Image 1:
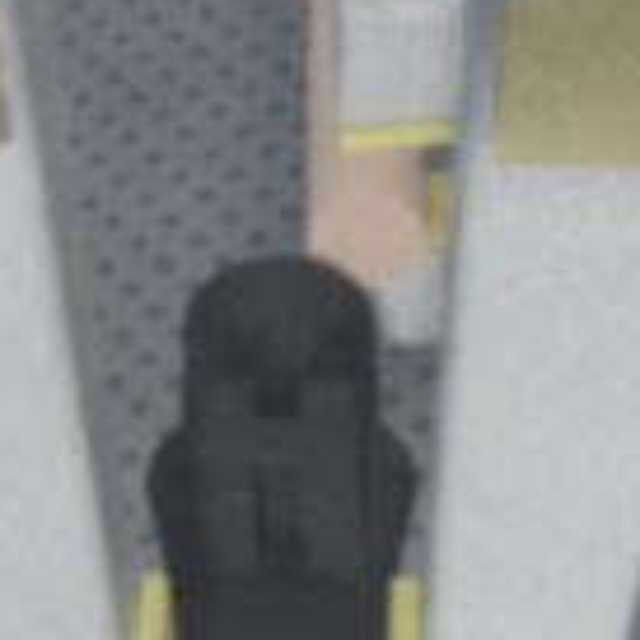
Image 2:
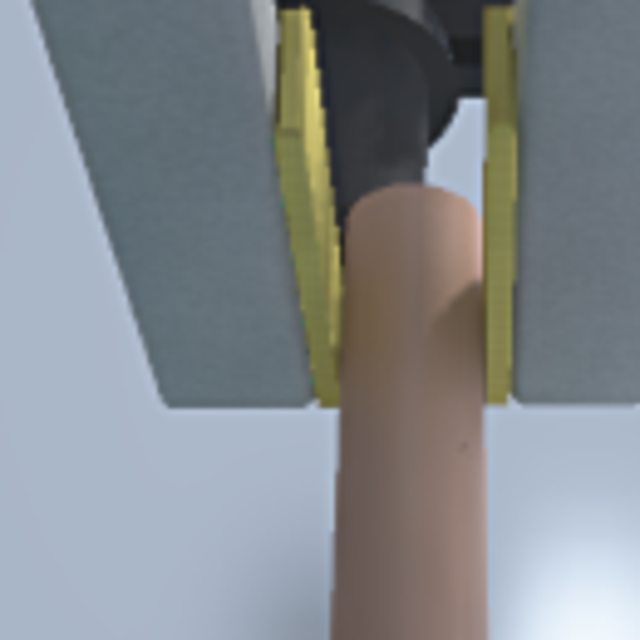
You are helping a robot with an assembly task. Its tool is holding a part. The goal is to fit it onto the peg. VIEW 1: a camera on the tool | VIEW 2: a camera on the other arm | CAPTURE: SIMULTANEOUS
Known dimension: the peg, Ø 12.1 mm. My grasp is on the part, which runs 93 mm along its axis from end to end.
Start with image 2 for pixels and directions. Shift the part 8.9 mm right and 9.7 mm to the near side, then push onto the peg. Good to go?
Yes. It's already straight, so go ahead.
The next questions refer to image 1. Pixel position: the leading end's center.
(279, 332)
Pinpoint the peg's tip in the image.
(366, 242)
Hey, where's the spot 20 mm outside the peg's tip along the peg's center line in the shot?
(368, 385)
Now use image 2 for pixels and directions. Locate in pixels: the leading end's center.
(314, 269)
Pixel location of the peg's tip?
(414, 228)
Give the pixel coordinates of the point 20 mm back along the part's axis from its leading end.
(324, 108)
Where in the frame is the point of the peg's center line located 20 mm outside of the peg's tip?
(416, 66)
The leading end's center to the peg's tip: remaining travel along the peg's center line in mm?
2.7 mm
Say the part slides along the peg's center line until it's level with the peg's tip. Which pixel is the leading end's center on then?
(313, 292)
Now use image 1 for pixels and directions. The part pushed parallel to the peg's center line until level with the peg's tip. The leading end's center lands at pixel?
(280, 313)
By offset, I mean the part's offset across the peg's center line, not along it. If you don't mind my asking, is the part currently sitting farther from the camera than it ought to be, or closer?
farther
